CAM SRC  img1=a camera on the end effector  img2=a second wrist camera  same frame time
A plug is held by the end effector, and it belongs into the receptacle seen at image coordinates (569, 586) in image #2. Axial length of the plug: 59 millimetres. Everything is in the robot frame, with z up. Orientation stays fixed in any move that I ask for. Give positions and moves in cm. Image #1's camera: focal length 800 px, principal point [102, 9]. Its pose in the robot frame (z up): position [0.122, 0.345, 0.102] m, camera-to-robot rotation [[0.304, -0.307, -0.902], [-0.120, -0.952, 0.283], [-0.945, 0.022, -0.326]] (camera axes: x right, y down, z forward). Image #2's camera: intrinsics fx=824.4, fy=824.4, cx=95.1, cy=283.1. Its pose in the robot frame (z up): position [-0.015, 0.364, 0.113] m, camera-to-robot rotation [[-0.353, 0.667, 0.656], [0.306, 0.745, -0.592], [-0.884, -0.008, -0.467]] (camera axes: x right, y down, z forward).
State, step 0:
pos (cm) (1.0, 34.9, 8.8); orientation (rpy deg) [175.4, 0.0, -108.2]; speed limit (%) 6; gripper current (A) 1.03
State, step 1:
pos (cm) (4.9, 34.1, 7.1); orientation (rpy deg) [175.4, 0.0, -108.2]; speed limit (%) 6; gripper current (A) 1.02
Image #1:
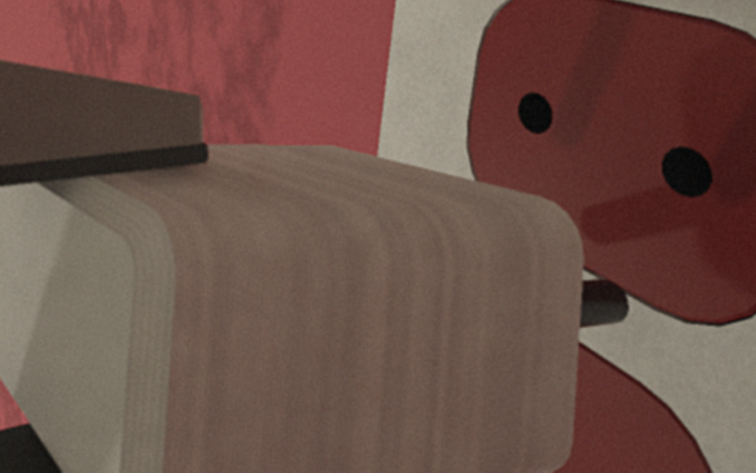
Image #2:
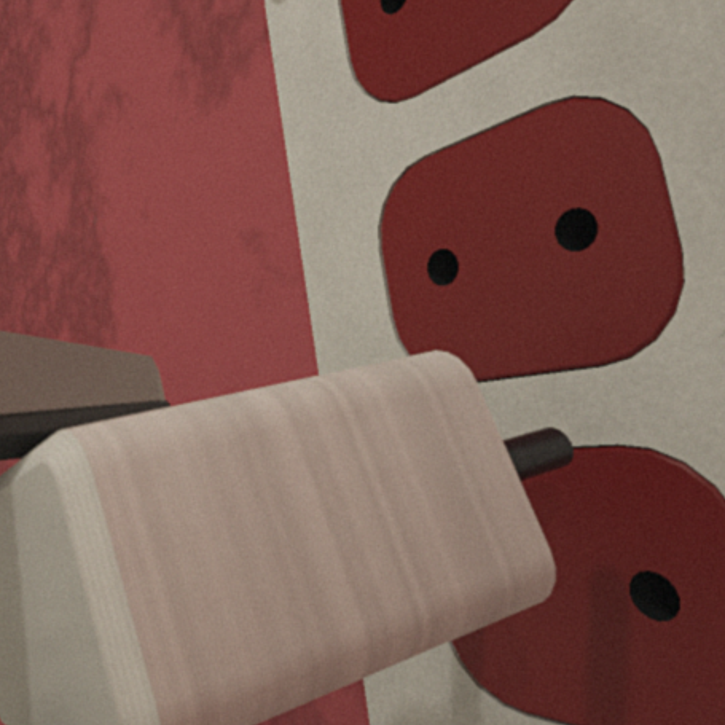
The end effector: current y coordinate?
34.1 cm

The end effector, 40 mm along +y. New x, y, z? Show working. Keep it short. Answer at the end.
Now at (4.9, 34.1, 7.1)
Move by (0.0, 4.0, 0.0)
x: 4.9 + 0.0 = 4.9
y: 34.1 + 4.0 = 38.1
z: 7.1 + 0.0 = 7.1
Final answer: (4.9, 38.1, 7.1)

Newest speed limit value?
6%

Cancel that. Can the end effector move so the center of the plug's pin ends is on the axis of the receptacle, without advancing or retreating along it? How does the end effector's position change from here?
(0.7, 1.3, 0.0)
